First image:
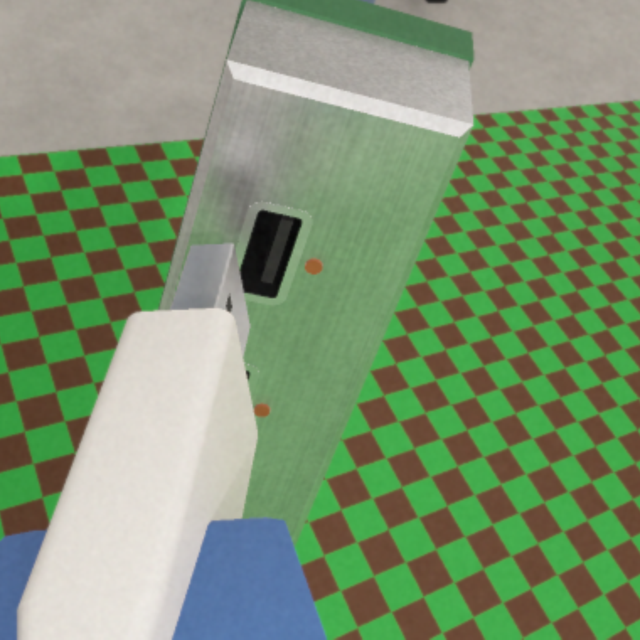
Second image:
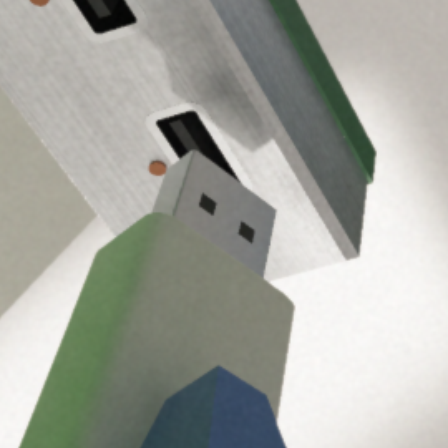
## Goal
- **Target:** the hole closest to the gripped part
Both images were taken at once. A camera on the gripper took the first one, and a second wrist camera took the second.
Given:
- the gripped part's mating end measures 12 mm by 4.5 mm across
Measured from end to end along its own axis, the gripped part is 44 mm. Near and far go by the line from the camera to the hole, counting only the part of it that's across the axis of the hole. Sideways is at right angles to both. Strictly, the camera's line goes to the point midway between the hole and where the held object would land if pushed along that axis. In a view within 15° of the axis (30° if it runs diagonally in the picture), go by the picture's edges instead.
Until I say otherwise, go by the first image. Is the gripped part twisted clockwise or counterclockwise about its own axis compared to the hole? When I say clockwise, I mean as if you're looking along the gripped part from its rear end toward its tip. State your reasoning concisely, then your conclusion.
Across its tip, its midline runs from (199, 287) to (243, 285)
Matched to the hole, that would run from (200, 281) to (242, 291)
So it's rolled about 21° counterclockwise
Answer: counterclockwise
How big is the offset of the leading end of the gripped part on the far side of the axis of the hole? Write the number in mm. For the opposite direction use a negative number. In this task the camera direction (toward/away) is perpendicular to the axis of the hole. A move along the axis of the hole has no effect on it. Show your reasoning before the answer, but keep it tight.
The first image: tip at (221, 286), hole at (267, 255)
The second image: tip at (222, 189), hole at (200, 154)
Let g be the gap along the axis, d the offset away from the first image's camera, and s the offset to the right in the first image
s ≈ -4.1 mm
In the first image it looks 3.8 mm out along the axis: 0.68 g + 0.73 d + 0.02 s = 3.8
In the second image it looks 2.8 mm out along the axis: 0.7 g - 0.51 d + 0.5 s = 2.8
Solving: g = 6.4 mm, d = -0.7 mm
Answer: -0.7
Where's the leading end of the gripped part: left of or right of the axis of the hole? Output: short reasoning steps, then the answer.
Tip at (221, 286), hole at (267, 255)
Gap along the axis ≈ 6.5 mm
Pushed straight in, it lands at (232, 244)
Its miss has a component of 37.3 px left
Scale that way ≈ 9.16 px/mm
Offset = 37.3 / 9.16 = 4.1 mm
Answer: left
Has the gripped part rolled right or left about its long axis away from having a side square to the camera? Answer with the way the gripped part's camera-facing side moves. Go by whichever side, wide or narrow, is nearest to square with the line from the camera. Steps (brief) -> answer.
Across its tip, its midline runs from (199, 287) to (243, 285)
Square to the camera, that would run from (200, 281) to (242, 290)
So it's rolled about 20° left
Answer: left
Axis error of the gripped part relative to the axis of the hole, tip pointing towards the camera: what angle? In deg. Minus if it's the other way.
0
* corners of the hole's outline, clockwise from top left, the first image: (258, 208), (303, 218), (276, 299), (233, 290)
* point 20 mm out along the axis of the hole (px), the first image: (238, 401)
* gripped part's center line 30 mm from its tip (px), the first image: (145, 558)
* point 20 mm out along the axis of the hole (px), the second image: (151, 299)
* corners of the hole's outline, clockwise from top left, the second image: (153, 120), (194, 108), (244, 187), (205, 198)
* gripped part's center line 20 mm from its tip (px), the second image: (179, 350)
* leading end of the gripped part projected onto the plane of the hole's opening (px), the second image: (235, 147)
